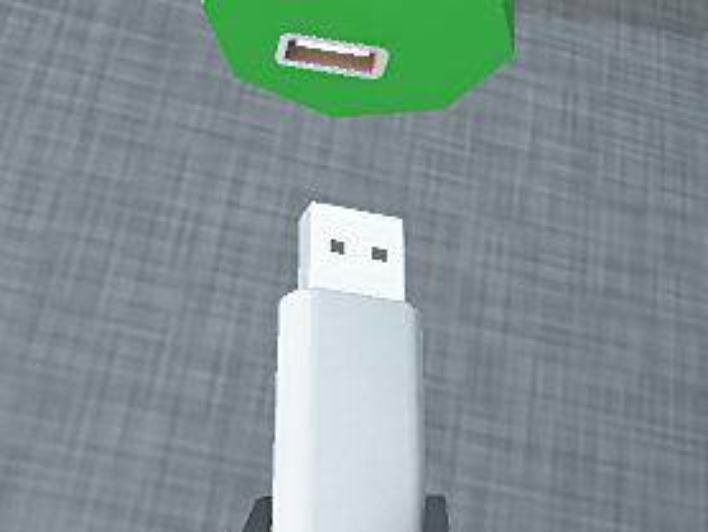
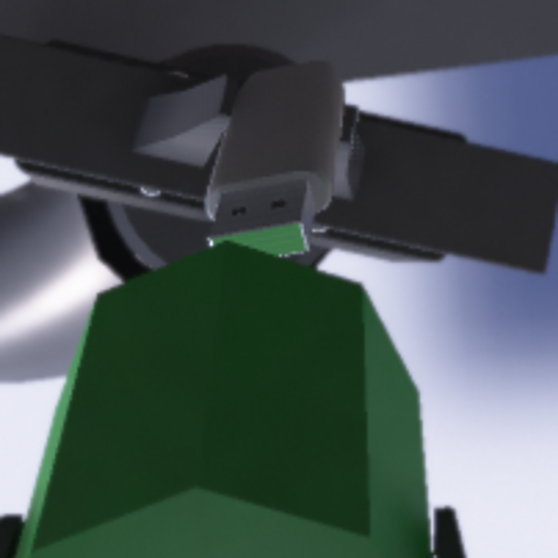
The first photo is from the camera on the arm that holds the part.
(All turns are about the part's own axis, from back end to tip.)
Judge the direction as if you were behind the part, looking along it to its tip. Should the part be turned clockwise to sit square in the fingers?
No

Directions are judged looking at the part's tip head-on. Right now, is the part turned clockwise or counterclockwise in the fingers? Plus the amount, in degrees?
Counterclockwise, 27°
